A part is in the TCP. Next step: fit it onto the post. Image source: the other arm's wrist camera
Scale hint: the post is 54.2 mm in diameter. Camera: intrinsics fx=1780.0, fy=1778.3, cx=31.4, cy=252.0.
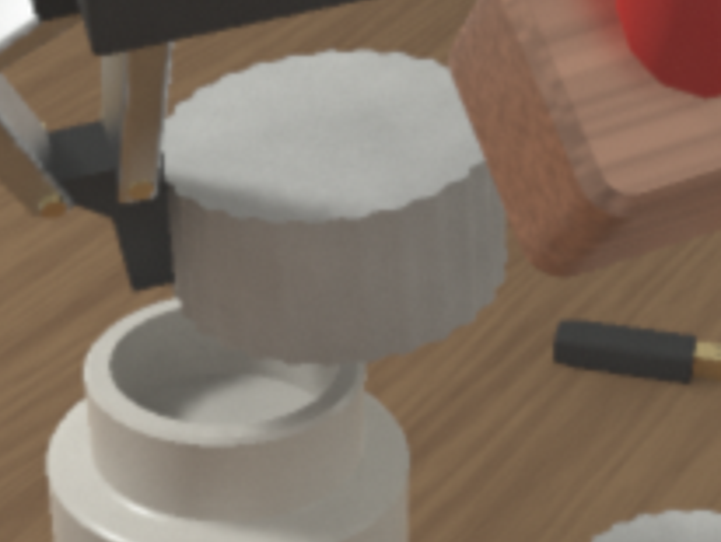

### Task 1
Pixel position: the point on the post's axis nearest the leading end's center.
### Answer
[220, 272]

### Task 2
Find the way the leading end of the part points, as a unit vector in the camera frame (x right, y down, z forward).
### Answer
[0.17, 0.83, 0.52]

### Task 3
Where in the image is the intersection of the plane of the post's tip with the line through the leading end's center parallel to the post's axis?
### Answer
[336, 355]

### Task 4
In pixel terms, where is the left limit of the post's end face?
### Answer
[89, 361]

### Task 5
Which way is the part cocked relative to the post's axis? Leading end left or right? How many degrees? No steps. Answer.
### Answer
Right, 5°

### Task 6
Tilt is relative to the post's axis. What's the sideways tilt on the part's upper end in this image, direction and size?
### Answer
Left, 5°

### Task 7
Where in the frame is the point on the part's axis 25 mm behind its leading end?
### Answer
[325, 152]

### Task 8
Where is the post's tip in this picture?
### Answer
[223, 360]

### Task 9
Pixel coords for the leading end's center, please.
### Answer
[336, 267]

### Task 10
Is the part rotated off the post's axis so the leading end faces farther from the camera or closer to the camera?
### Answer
Farther

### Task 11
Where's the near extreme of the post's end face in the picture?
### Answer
[220, 437]

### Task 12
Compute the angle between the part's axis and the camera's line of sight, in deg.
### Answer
56°
